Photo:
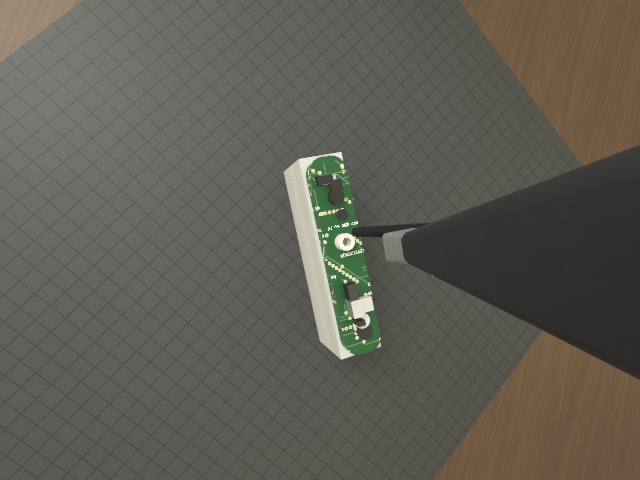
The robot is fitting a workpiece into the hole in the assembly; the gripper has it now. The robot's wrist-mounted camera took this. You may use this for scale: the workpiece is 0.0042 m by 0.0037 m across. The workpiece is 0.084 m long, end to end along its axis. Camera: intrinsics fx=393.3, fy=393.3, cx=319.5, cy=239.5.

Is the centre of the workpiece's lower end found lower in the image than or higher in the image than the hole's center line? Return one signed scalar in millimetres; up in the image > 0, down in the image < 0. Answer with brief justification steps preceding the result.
Tip at [356, 231], hole at [346, 242]
Gap along the axis ≈ 21.3 mm
Pushed straight in, it lands at [338, 232]
Its miss has a component of 9.3 px up in the image
Scale that way ≈ 2.14 px/mm
Offset = 9.3 / 2.14 = 4.3 mm
=> 4.3
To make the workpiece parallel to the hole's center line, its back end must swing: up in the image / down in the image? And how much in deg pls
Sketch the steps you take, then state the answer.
Tip at [356, 231]
30 mm back along its center line: [380, 231]
If it were straight, that would be at [388, 230]
The difference has a component of 1.1 px down in the image
At about 2.95 px/mm, that's 1.1 / 2.95 = 0.4 mm
Its back end leans asin(0.4 / 30) = 1° that way, so its tip points up in the image
=> up, 1 deg
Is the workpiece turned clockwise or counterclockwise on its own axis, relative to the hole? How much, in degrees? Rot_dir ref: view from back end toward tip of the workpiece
Hard to tell from this view: somewhere between 18 deg clockwise and 10 deg counterclockwise. A closer look or another angle would help.
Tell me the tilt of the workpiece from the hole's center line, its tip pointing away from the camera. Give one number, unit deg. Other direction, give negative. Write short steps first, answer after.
Tip at [356, 231]
30 mm back along its center line: [380, 231]
If it were straight, that would be at [388, 230]
The difference has a component of 8.0 px closer to the camera
At about 2.69 px/mm, that's 8.0 / 2.69 = 3.0 mm
Its back end leans asin(3.0 / 30) = 6° that way, so its tip points farther from the camera
=> 6
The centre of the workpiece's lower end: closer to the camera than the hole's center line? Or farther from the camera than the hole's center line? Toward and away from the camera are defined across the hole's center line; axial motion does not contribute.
closer
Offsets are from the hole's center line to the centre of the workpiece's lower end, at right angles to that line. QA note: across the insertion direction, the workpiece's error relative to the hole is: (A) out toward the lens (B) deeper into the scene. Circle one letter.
A
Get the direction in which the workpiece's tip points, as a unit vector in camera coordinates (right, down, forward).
[-0.19, -0.01, 0.98]
